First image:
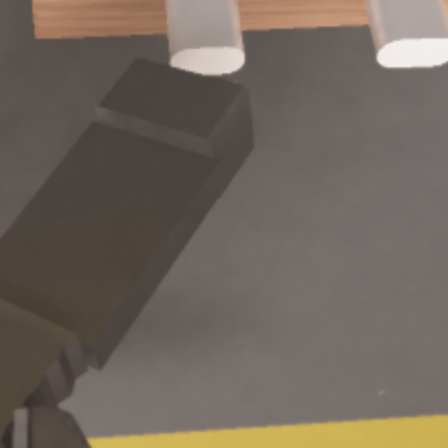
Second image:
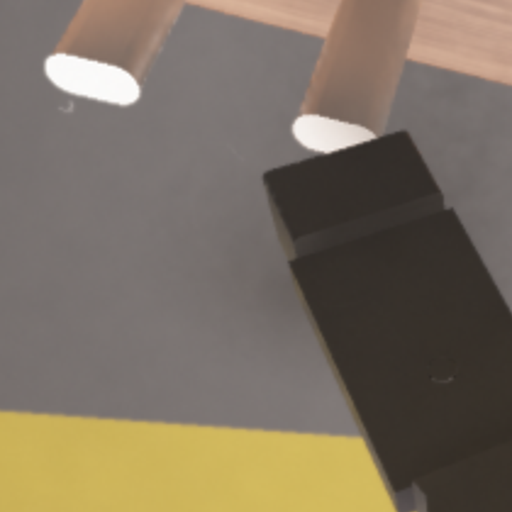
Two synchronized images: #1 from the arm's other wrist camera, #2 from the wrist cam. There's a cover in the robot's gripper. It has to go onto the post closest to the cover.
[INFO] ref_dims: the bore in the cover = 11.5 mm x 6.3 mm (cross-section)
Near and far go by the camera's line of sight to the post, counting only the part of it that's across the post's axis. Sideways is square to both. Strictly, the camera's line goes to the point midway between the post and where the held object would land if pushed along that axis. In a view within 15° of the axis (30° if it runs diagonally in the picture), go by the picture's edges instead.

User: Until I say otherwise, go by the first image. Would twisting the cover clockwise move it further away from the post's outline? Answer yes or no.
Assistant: No

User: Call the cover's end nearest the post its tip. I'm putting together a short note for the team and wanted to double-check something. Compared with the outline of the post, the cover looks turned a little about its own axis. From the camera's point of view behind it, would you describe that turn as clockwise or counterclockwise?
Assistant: Counterclockwise

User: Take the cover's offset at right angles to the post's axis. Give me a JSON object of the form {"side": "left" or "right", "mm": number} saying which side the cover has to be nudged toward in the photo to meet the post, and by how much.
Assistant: {"side": "right", "mm": 2.3}

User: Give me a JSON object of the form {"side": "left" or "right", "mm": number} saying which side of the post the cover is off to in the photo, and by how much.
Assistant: {"side": "left", "mm": 2.3}

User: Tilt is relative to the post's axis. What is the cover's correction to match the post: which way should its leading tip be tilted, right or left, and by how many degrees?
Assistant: Left, 32.1 degrees
